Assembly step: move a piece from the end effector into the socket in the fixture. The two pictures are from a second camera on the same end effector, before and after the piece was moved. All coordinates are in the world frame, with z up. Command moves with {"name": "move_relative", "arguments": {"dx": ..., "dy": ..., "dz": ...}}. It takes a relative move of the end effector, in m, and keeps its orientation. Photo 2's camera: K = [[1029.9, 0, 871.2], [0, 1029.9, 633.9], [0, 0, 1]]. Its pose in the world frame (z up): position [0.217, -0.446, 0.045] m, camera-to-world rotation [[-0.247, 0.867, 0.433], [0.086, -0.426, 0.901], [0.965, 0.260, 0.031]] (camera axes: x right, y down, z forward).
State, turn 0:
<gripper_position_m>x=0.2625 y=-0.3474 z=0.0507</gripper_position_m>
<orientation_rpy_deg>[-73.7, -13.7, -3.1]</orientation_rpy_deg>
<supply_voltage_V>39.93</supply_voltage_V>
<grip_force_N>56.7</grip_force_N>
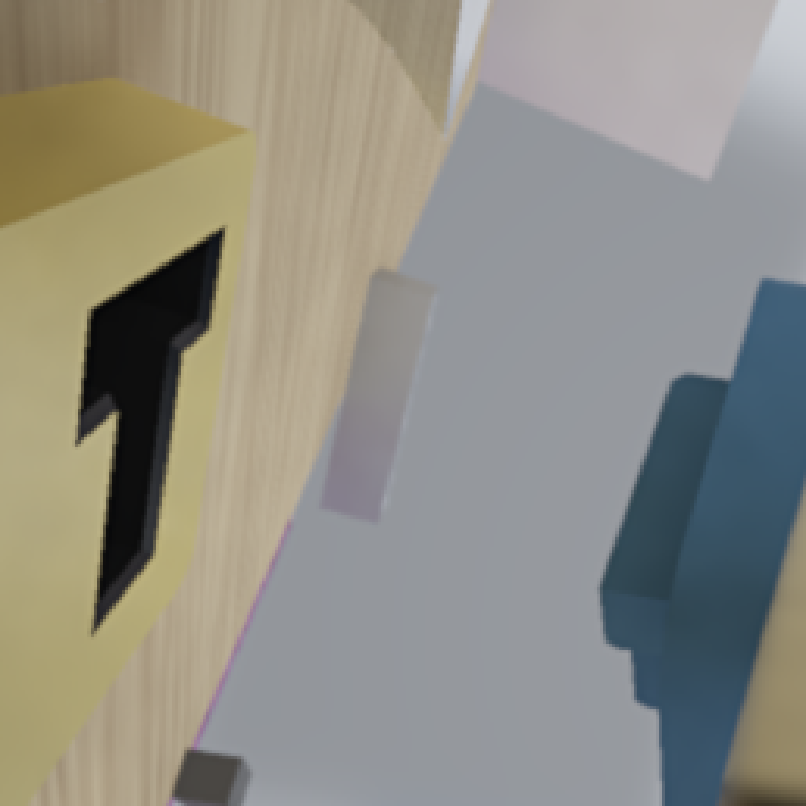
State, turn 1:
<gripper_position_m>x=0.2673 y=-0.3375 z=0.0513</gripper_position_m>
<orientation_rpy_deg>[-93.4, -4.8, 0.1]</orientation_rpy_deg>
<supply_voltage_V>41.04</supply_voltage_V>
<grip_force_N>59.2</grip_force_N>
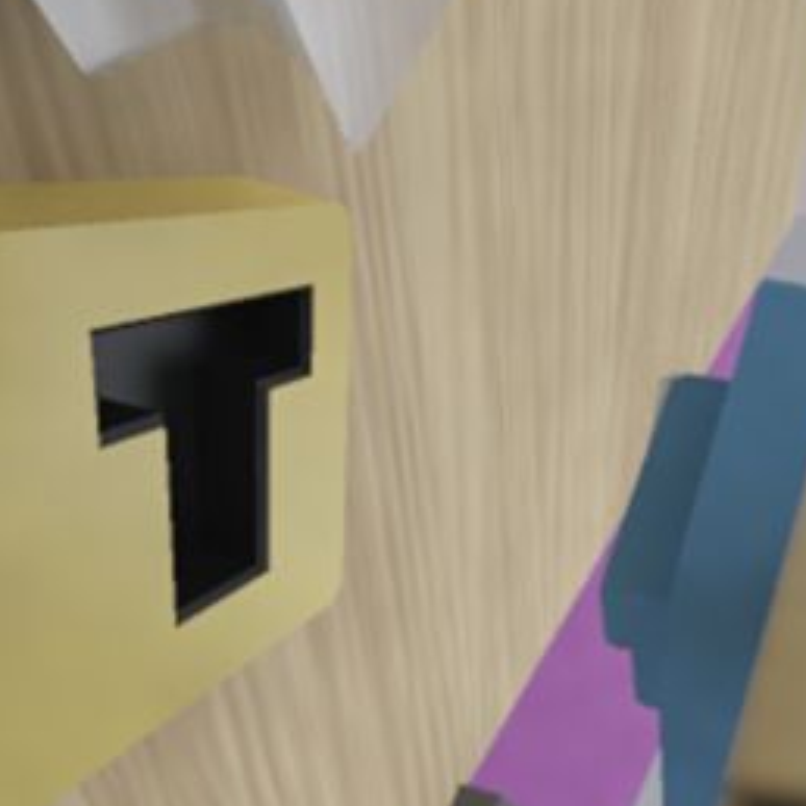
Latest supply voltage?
41.04 V
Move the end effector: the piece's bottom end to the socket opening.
{"name": "move_relative", "arguments": {"dx": 0.0000, "dy": 0.0000, "dz": -0.0478}}
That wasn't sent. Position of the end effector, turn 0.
x=0.2625 y=-0.3474 z=0.0507
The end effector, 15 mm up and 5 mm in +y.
{"name": "move_relative", "arguments": {"dx": 0.0000, "dy": 0.0050, "dz": 0.0150}}
